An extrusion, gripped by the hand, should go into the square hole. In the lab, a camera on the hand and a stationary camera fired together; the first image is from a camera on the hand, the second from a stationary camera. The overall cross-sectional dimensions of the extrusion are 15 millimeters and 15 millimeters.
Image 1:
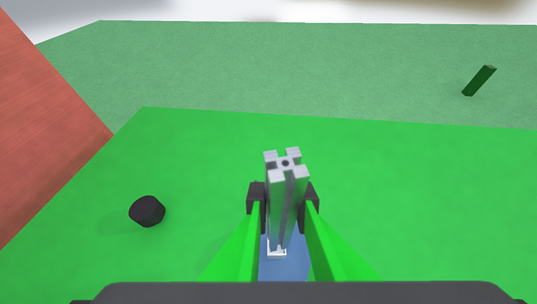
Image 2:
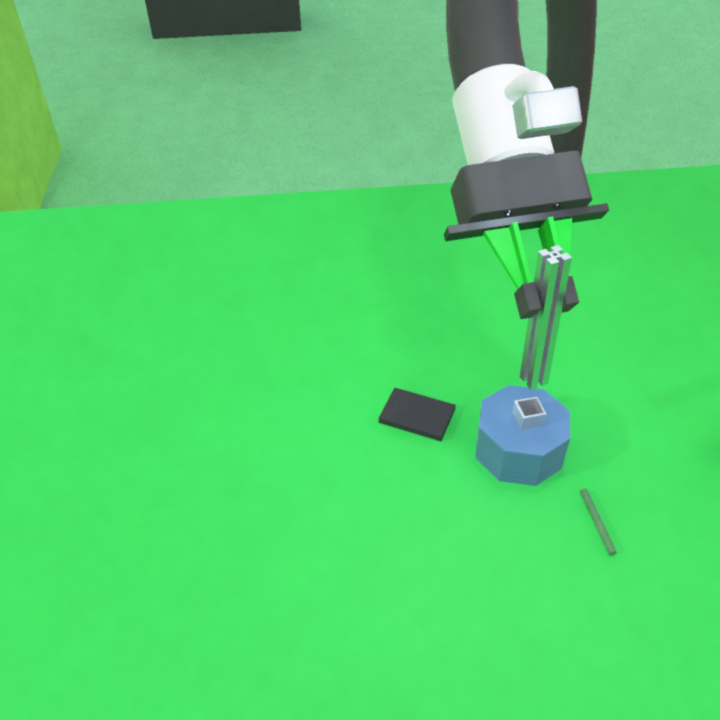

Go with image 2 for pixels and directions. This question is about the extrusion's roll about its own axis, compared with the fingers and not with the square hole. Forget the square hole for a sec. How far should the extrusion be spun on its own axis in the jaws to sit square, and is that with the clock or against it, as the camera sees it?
11 degrees with the clock

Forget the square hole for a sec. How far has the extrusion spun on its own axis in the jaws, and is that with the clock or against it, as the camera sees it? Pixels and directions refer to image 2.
11 degrees against the clock

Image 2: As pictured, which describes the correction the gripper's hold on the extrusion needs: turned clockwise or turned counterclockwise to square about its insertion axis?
It needs to be turned clockwise.

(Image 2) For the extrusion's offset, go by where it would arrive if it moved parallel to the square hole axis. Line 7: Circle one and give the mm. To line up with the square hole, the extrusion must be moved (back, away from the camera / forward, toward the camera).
Forward, toward the camera, 3 mm

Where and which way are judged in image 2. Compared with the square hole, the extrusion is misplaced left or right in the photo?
Left

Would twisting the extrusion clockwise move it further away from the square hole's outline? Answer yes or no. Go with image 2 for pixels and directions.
No

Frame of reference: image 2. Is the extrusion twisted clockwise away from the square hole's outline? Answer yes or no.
No
